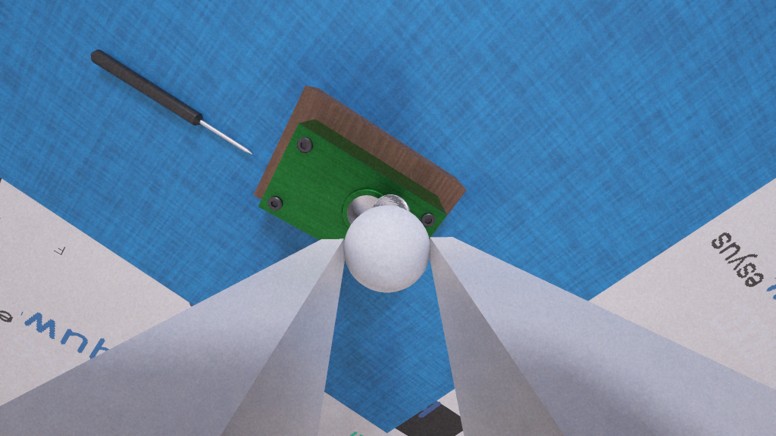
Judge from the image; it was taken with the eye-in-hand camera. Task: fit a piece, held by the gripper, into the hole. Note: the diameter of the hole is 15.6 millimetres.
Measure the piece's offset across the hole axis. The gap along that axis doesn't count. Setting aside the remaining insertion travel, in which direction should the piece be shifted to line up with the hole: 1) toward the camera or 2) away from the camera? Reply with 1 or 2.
2

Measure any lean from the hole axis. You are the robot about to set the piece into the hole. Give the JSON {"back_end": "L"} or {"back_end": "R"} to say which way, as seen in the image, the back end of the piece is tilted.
{"back_end": "L"}

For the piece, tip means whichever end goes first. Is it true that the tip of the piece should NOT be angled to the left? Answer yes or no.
no

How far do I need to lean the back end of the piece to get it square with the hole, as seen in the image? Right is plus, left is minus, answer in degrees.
2°

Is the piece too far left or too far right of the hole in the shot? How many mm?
Right, 9 mm
